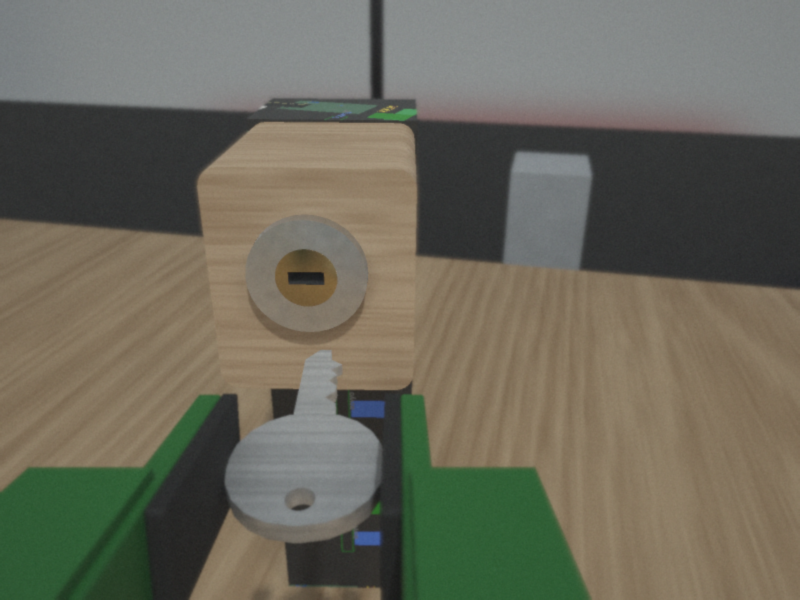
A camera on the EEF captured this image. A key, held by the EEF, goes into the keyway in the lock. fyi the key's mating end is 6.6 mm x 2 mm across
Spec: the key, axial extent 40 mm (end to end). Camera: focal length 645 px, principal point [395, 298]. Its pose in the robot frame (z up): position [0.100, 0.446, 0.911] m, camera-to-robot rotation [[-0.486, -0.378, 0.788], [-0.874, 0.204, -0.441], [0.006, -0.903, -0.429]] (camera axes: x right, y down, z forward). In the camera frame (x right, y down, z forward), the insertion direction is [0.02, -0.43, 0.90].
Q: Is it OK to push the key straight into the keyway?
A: Not yet. Tilt the key's back end 3 deg closer to the camera, pivoting on its leading end. Shift the key 7.5 mm left and 4.8 mm closer to the camera. Then push it straight in.

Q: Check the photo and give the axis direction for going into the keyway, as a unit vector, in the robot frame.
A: [0.87, -0.50, 0.00]

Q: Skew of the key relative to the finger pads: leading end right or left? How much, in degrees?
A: 0 deg

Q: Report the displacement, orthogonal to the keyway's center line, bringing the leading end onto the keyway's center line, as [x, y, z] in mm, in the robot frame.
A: [2.9, 5.0, 6.8]

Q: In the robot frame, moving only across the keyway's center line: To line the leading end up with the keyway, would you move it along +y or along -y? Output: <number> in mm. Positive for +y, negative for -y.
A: 5.0
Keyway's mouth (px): [306, 278]
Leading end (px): [326, 354]
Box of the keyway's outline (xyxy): [287, 271, 324, 284]
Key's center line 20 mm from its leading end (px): [313, 428]
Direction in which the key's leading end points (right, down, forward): [0.00, -0.49, 0.87]
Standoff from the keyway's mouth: 18.4 mm
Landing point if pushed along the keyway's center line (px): [336, 309]
